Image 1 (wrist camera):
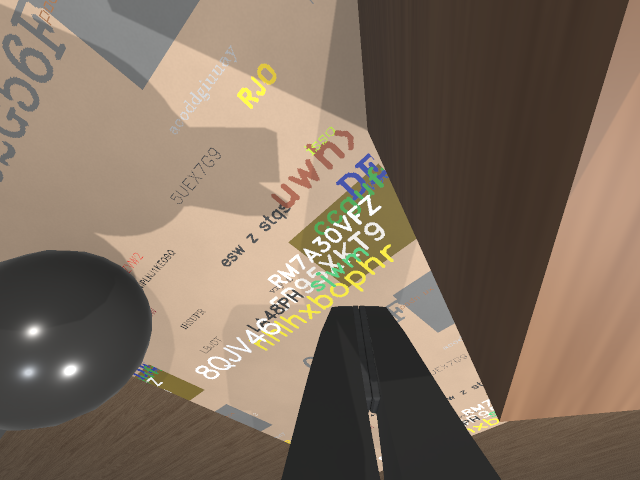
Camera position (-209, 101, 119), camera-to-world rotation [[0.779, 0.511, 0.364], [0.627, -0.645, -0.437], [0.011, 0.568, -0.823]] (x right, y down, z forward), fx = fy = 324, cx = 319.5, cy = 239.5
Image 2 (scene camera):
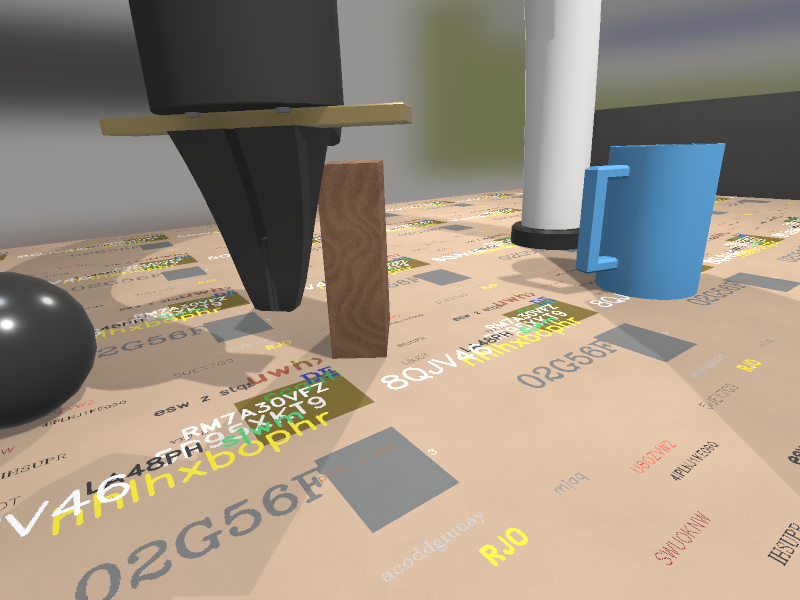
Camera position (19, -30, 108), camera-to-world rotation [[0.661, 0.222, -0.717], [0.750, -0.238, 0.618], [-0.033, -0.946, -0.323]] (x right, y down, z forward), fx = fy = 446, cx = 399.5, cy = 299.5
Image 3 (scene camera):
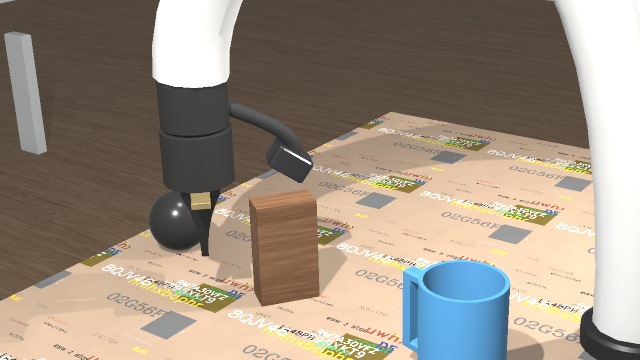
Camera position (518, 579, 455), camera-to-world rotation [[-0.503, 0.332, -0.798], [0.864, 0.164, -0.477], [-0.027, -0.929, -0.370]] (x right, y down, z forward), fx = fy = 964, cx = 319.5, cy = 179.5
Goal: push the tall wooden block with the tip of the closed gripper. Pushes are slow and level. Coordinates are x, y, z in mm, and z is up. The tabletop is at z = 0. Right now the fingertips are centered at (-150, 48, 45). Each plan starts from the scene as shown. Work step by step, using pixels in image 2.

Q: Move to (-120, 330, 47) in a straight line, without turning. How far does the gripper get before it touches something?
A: Path of the gripper's tip: (278, 309) to (634, 223)
Height above the table: 45 mm to 47 mm
After 48 mm, a finger hits the tall wooden block at (330, 164).
Answer: About 48 mm

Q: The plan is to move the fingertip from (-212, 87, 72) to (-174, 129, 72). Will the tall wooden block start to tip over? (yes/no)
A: Center of mass: (358, 254)
Path: (285, 220) to (385, 216)
The push is 72 mm up, and the edge of the base is 15 mm past the center of mass.
Tipping takes table friction over about 0.2, and most tables have more.
Answer: yes

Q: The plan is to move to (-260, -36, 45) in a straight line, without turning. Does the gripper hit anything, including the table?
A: Path of the gripper's tip: (278, 309) to (13, 298)
Height above the table: 45 mm to 45 mm
After 90 mm, a finger hits the ball at (76, 301).
Answer: Yes
